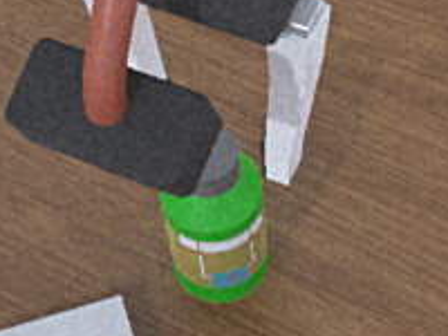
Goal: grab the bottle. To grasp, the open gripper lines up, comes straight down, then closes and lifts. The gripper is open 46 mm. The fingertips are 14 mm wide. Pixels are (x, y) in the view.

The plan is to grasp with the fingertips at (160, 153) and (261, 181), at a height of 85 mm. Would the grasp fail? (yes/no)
no
